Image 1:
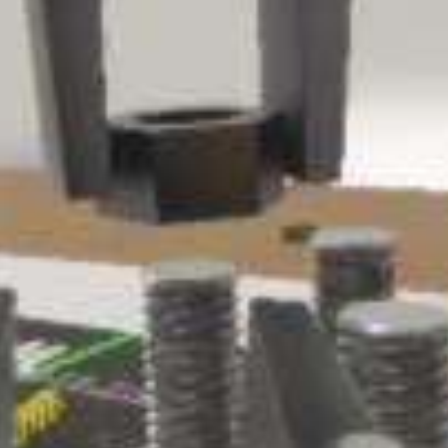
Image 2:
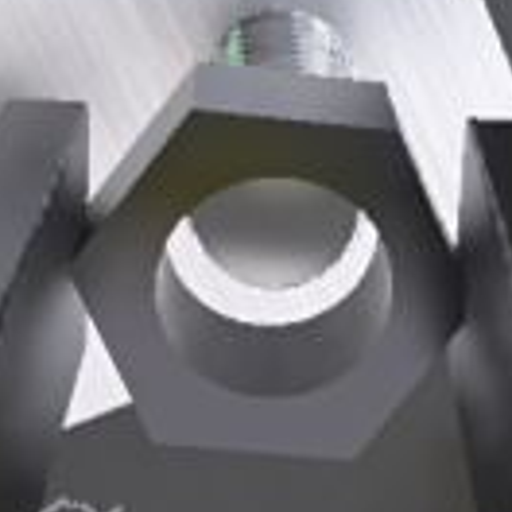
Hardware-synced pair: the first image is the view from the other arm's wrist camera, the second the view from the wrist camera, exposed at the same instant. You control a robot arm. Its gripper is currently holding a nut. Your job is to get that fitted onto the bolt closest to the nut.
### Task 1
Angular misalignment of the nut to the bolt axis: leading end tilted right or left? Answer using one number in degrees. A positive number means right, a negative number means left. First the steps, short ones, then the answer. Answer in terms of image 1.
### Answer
Leading end at [192, 205]
10 mm back along its center line: [188, 140]
If it were straight, that would be at [190, 139]
The difference has a component of 1.5 px left
At about 6.67 px/mm, that's 1.5 / 6.67 = 0.2 mm
Its tail end leans asin(0.2 / 10) = 1° that way, so its leading end points right
Final answer: 1
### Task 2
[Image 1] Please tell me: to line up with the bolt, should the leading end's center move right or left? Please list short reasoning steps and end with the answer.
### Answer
Leading end at [192, 205], bolt at [189, 269]
Gap along the axis ≈ 10.4 mm
Pushed straight on, it lands at [195, 272]
Its miss has a component of 5.5 px right
Scale that way ≈ 6.48 px/mm
Offset = 5.5 / 6.48 = 0.8 mm
Final answer: left
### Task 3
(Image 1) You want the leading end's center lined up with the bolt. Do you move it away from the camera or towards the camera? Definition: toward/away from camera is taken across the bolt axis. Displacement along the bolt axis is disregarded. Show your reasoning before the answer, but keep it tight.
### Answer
Image 1: leading end at [192, 205], bolt at [189, 269]
Image 2: leading end at [271, 225], bolt at [275, 208]
Let g be the gap along the axis, d the offset away from image 1's camera, and s the offset to the right in image 1
s ≈ 0.8 mm
In image 1 it looks 9.7 mm out along the axis: 0.98 g + 0.21 d = 9.7
In image 2 it looks 1.3 mm out along the axis: 0.36 g + 0.9 d - 0.23 s = 1.3
Solving: g = 10.4 mm, d = -2.5 mm
Final answer: away
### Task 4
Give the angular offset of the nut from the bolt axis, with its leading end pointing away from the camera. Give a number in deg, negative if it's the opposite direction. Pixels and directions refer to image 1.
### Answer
2
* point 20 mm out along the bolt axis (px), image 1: [184, 141]
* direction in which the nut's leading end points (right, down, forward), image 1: [0.05, 0.97, 0.24]
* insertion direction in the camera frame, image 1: [0.03, 0.98, 0.20]
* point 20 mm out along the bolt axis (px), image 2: [271, 305]
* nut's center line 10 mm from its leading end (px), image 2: [274, 271]
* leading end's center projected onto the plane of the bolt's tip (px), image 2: [274, 180]
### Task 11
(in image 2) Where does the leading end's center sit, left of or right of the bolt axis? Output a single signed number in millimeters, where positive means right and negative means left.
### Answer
-0.2
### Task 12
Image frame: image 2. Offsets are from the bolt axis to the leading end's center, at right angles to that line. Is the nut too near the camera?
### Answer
Yes
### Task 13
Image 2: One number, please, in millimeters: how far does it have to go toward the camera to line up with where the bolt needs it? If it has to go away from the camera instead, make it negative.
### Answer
-2.6 mm
